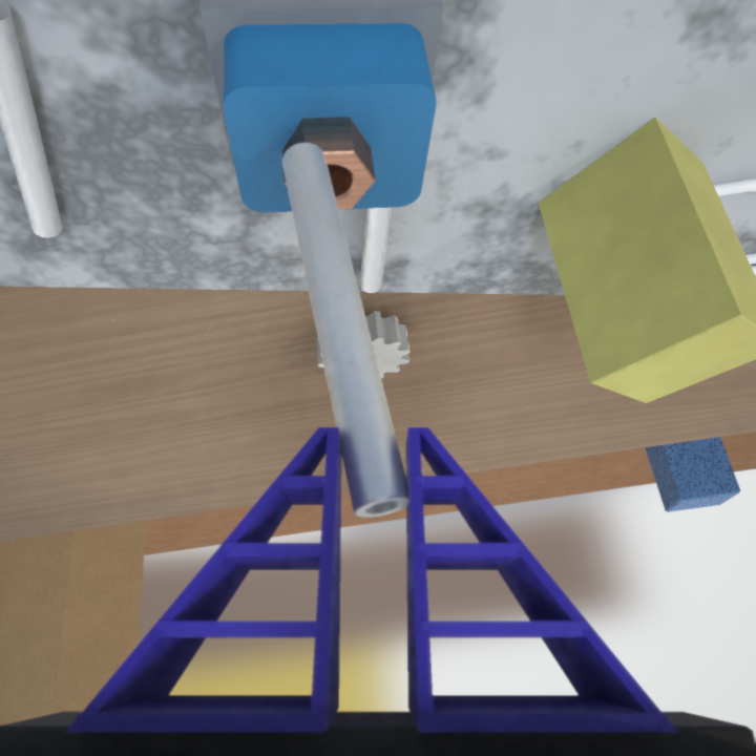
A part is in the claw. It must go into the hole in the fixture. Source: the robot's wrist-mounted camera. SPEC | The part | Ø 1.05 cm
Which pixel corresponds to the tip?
(303, 160)
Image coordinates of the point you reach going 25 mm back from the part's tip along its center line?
(321, 237)
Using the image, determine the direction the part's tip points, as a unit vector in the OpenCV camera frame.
[-0.22, -0.86, 0.46]
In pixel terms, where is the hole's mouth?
(330, 183)
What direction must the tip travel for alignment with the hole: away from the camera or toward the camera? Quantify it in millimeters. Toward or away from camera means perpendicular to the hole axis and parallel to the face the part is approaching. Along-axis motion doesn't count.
12.2 mm away
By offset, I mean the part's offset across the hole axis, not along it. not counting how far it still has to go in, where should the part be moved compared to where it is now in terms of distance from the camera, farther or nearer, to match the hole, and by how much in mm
farther, 12.2 mm
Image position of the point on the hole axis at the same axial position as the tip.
(331, 194)
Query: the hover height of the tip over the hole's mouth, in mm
3.8
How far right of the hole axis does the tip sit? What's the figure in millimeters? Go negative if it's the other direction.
-6.2
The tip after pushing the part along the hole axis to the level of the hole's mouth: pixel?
(302, 149)
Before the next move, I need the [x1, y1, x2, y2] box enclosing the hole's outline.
[307, 166, 352, 199]
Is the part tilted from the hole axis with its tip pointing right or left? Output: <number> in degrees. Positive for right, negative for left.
-6
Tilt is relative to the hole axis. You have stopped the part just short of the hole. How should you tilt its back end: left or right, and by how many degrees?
Left, 6°
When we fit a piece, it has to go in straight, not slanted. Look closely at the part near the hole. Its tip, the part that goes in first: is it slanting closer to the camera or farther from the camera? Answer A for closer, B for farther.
B
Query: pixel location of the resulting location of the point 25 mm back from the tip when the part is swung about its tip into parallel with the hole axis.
(309, 242)
